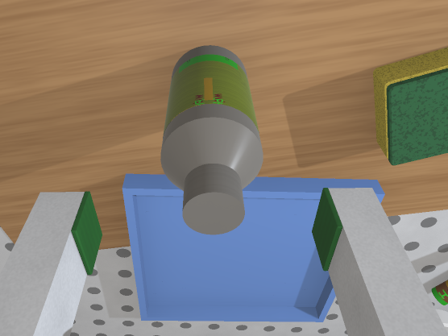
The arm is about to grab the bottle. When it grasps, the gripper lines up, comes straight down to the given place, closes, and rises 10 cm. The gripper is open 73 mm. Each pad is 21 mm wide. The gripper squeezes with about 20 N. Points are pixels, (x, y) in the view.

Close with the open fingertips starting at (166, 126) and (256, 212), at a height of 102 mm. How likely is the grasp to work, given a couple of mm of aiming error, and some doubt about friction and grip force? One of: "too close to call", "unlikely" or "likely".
likely
